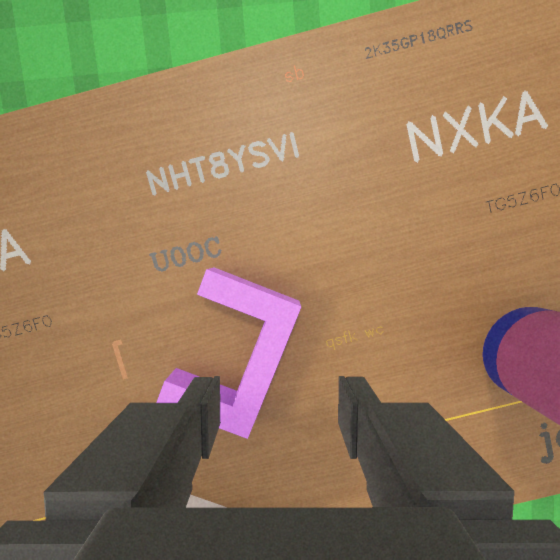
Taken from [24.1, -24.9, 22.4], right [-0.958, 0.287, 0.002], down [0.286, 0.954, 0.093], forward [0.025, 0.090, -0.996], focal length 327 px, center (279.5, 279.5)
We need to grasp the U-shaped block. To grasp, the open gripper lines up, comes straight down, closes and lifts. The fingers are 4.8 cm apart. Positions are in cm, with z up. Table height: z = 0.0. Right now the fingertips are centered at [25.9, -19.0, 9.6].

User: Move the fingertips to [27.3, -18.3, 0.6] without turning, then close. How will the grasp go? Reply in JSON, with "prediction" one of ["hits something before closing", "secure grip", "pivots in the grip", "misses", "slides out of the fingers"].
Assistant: {"prediction": "secure grip"}

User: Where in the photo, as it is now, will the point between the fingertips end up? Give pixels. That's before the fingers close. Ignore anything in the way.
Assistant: [263, 355]

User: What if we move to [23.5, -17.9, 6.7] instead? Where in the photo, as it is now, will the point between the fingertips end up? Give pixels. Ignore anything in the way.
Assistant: [331, 380]
